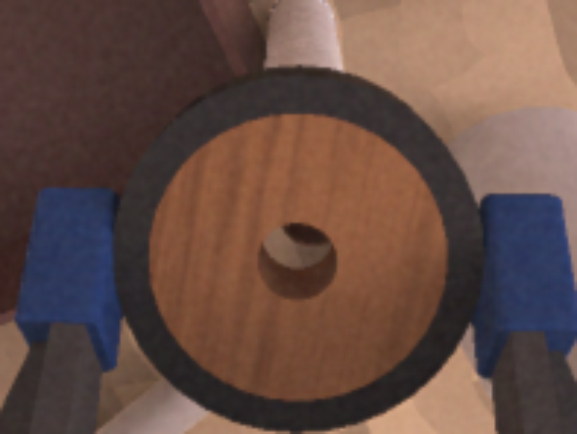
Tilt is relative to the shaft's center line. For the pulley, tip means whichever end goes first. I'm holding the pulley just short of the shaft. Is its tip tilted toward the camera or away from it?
Away from the camera.
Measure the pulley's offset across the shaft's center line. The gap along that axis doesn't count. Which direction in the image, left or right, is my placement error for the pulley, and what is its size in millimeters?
Left, 2.2 mm
